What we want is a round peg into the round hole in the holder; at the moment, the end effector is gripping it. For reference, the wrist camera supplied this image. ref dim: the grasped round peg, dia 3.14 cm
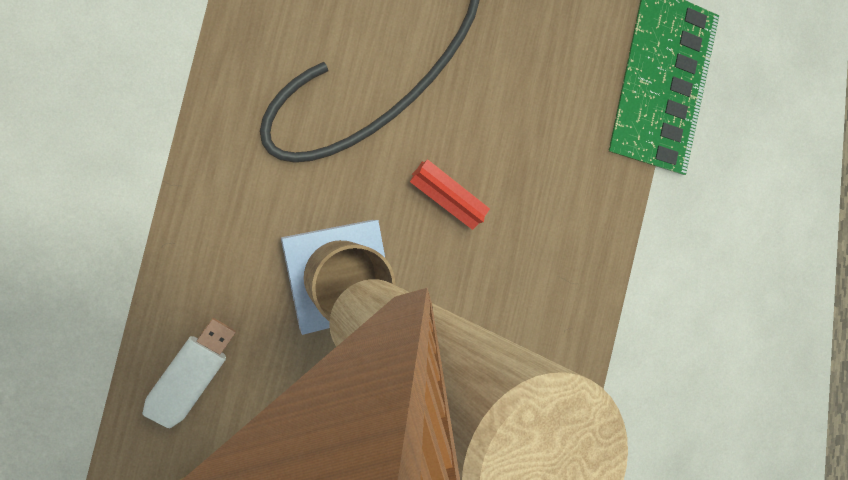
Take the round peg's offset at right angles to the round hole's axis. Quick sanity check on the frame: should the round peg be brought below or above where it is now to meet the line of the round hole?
Above
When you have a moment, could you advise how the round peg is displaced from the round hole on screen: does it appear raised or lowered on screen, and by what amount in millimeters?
Lowered, 9.7 mm
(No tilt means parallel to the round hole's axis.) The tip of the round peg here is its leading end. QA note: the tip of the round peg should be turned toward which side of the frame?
Right
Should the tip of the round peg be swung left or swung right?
It should be swung right.
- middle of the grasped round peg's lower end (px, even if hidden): (370, 320)
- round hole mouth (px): (354, 286)
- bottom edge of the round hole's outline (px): (355, 325)
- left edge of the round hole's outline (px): (315, 288)
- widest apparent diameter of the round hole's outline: 78 px
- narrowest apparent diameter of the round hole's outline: 75 px
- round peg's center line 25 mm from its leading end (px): (389, 335)
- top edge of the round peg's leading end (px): (370, 284)
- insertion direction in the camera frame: [-0.31, -0.05, 0.95]
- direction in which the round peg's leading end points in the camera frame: [-0.34, -0.06, 0.94]
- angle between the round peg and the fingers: 21°
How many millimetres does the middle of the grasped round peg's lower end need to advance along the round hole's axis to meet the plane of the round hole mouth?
Hard to tell from nearly end-on: probably 18 to 41 mm. A side view would help.
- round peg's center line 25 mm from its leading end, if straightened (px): (386, 335)
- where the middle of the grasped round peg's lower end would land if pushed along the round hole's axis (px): (359, 310)
